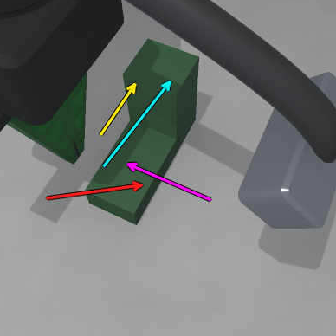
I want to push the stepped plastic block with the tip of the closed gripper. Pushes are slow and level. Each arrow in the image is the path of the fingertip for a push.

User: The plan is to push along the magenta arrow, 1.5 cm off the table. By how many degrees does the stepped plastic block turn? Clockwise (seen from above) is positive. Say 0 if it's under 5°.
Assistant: 26
